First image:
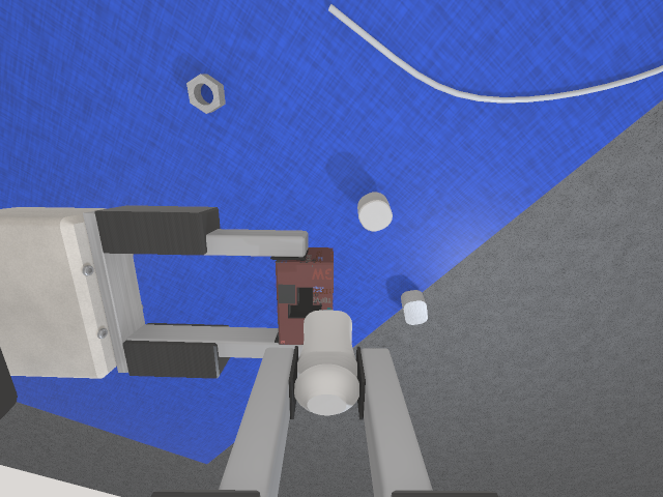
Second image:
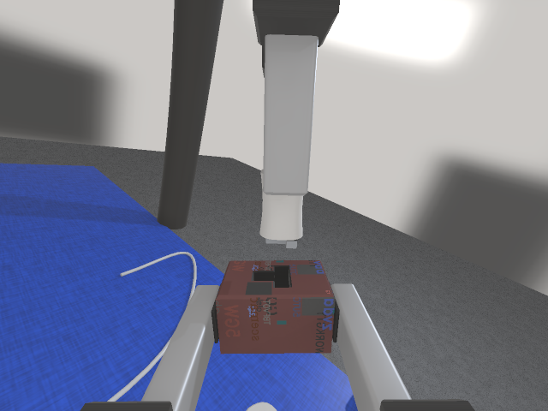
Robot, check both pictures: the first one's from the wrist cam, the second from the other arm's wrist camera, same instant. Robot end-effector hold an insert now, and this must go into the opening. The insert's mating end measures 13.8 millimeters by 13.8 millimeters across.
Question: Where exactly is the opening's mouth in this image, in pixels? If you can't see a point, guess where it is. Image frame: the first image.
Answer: (304, 303)
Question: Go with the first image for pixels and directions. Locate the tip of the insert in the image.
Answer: (327, 322)
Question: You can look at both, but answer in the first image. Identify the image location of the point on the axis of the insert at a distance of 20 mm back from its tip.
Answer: (327, 350)
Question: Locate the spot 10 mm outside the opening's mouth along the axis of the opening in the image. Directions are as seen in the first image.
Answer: (302, 313)
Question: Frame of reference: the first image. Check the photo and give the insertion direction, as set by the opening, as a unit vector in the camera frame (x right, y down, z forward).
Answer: [-0.01, -0.27, 0.96]
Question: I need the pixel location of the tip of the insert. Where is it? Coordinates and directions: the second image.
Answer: (280, 241)
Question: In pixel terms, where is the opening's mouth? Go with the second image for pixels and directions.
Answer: (271, 275)
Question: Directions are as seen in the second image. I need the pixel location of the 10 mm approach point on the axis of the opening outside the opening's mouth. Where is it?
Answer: (271, 254)
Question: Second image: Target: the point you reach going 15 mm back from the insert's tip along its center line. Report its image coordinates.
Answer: (281, 211)
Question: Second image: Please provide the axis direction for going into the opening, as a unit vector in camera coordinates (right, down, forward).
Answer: [0.01, 0.96, 0.28]
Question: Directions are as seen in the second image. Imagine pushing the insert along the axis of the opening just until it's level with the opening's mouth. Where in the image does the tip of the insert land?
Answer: (280, 261)
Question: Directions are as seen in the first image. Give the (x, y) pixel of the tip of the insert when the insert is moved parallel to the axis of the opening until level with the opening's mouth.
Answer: (328, 311)
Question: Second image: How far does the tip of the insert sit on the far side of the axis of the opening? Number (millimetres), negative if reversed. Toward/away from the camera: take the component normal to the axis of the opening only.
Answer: 11.5
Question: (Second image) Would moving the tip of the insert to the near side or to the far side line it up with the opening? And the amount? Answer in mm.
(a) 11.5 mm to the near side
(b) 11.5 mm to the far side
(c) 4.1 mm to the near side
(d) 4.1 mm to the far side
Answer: a
